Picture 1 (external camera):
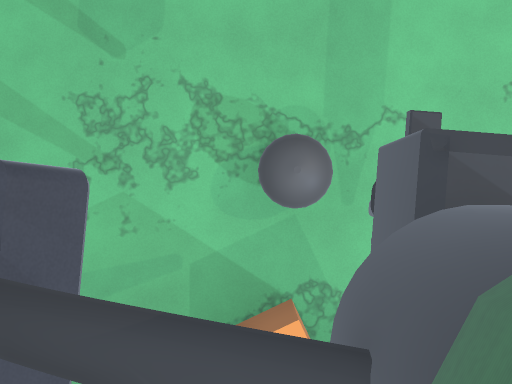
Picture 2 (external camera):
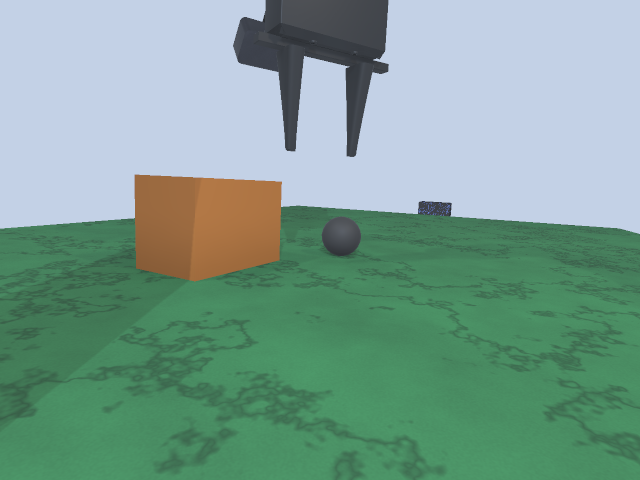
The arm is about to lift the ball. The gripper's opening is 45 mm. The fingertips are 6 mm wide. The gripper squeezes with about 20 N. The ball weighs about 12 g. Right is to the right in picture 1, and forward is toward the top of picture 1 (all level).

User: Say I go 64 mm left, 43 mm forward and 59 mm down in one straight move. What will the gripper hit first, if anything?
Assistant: Nothing
